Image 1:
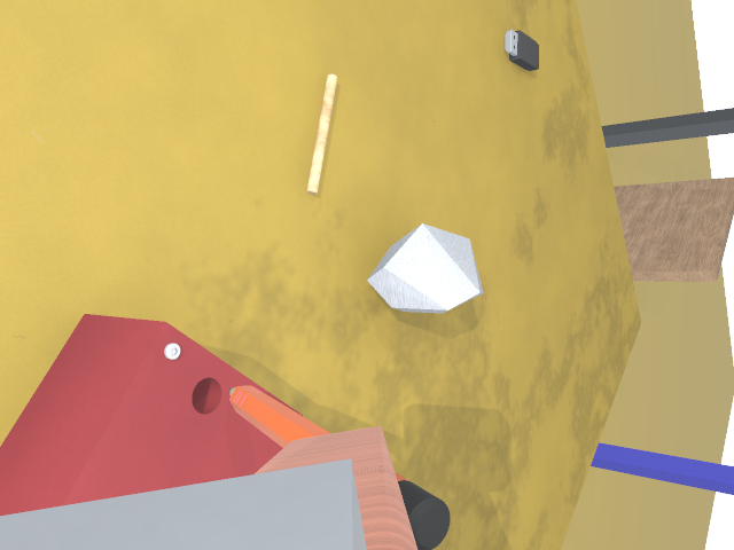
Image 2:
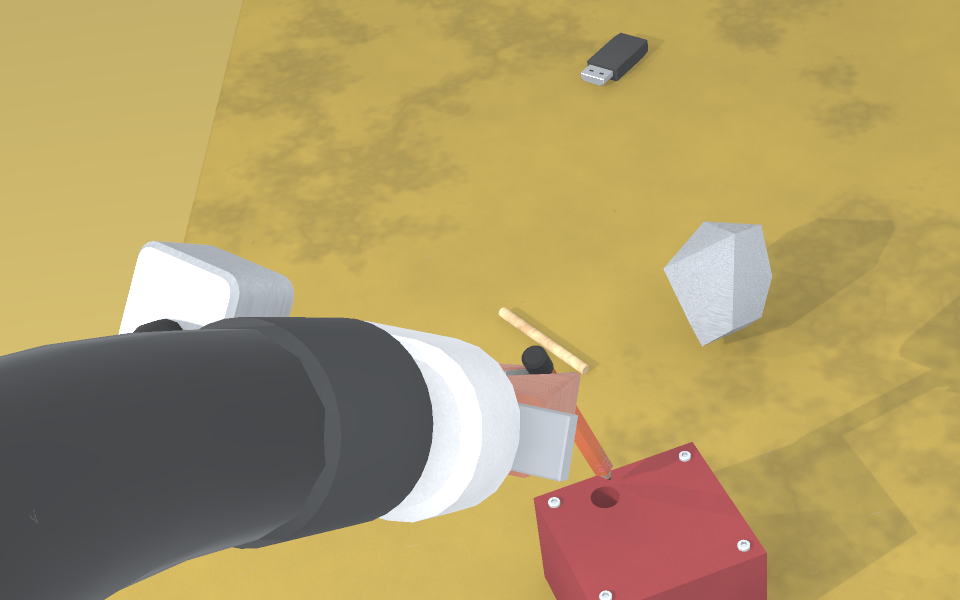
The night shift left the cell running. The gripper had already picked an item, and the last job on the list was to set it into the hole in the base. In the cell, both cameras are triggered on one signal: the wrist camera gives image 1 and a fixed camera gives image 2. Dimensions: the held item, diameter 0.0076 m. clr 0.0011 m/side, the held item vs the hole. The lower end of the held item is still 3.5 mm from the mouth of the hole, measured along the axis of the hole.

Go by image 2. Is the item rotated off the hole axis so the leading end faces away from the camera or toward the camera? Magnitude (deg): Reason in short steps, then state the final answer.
Leading end at (609, 478)
50 mm back along its center line: (572, 418)
If it were straight, that would be at (599, 372)
The difference has a component of 35.0 px toward the camera
At about 2.22 px/mm, that's 35.0 / 2.22 = 15.8 mm
Its rear end leans asin(15.8 / 50) = 18° that way, so its leading end points away from the camera
Answer: away, 18°
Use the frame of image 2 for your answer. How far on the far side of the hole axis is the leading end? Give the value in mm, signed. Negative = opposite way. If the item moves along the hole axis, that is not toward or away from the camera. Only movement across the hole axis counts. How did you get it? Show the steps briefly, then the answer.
Image 2: leading end at (609, 478), hole at (605, 497)
Image 1: leading end at (230, 389), hole at (207, 395)
Let g be the gap along the axis, d the offset away from image 2's camera, and s the offset to the right in image 2
s ≈ 2.1 mm
In image 2 it looks 6.0 mm out along the axis: 0.67 g + 0.74 d = 6.0
In image 1 it looks -2.9 mm across the axis (down is positive): -0.83 d + 0.56 s = -2.9
Solving: g = 3.5 mm, d = 4.9 mm
Answer: 4.9
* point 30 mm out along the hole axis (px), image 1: (284, 412)
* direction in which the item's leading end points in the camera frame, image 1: [-0.49, -0.04, 0.87]
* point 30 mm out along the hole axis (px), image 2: (599, 435)
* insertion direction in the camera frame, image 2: [0.12, 0.75, 0.65]
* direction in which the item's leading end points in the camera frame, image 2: [0.30, 0.47, 0.83]
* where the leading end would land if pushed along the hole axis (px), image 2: (610, 485)
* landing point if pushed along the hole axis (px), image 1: (222, 388)
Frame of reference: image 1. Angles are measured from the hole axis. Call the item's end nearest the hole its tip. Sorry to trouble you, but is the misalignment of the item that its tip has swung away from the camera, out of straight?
Yes
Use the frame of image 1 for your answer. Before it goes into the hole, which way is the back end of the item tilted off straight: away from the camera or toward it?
The back end is tilted 20° toward the camera.
